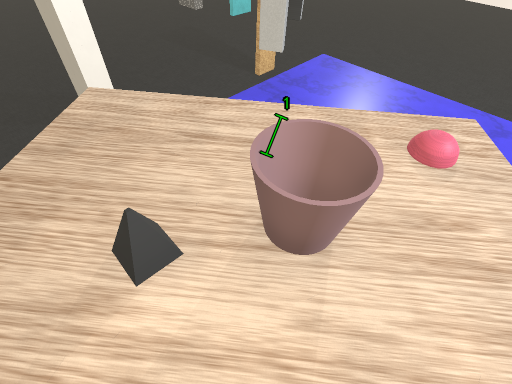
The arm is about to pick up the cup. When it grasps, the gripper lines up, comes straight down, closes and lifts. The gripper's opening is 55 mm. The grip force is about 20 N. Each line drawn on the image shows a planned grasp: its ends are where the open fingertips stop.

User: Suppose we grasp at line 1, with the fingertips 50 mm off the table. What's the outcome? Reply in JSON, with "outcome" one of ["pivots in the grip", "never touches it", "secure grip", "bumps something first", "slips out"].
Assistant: {"outcome": "bumps something first"}
